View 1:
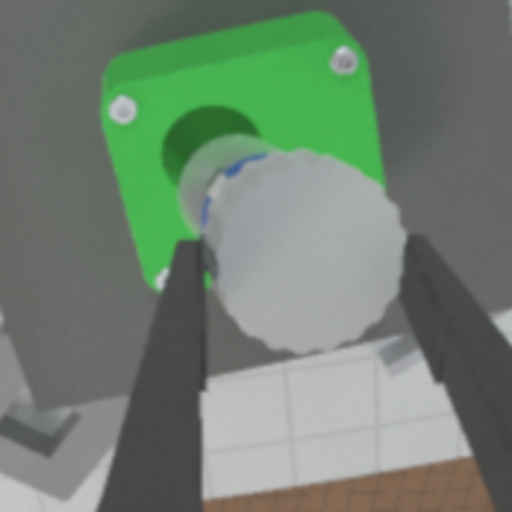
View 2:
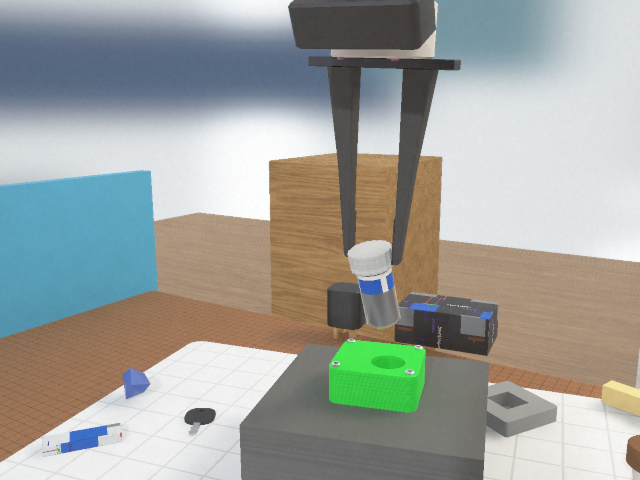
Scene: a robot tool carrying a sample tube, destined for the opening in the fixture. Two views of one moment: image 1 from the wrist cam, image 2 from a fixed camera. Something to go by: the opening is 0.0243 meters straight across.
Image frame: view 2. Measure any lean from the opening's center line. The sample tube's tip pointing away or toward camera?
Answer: away

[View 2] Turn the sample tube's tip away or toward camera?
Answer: toward

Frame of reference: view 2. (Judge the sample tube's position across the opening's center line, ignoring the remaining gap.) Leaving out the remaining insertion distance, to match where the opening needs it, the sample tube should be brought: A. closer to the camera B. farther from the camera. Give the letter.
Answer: B

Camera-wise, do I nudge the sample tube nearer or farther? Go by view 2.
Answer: farther

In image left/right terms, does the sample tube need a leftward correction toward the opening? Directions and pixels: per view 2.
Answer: No

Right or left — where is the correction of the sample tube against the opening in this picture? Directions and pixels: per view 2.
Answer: Right

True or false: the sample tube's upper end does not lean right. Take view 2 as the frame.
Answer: true

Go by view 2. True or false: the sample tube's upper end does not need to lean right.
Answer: false

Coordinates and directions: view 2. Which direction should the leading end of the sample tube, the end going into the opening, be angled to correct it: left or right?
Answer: left
